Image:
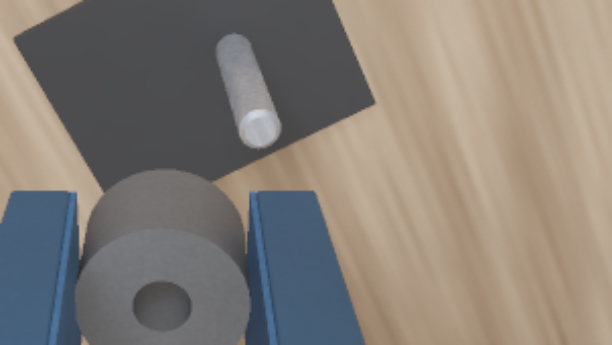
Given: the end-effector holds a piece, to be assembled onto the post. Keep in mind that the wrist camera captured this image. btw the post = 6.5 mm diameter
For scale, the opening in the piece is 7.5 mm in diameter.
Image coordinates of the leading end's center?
[165, 241]
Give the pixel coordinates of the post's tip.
[260, 131]
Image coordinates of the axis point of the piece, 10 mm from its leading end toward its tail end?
[163, 278]
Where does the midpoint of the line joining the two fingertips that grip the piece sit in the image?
[163, 261]
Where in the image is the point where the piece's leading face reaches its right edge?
[243, 226]
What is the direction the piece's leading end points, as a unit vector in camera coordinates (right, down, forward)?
[0.02, -0.51, 0.86]
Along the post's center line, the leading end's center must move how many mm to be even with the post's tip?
21 mm
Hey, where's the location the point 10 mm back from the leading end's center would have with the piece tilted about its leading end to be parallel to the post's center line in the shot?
[170, 278]
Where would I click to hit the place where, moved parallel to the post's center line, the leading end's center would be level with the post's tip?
[156, 174]
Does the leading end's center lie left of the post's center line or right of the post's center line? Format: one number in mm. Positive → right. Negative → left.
-17
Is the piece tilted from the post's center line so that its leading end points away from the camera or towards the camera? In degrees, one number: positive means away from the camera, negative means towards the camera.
+1
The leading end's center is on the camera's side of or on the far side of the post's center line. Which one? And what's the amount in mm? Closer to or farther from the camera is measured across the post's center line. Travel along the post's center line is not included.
3 mm to the far side
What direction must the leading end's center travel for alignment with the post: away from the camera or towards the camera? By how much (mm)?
3 mm towards
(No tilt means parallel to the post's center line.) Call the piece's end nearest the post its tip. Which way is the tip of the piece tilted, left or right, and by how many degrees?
Right, 5 degrees
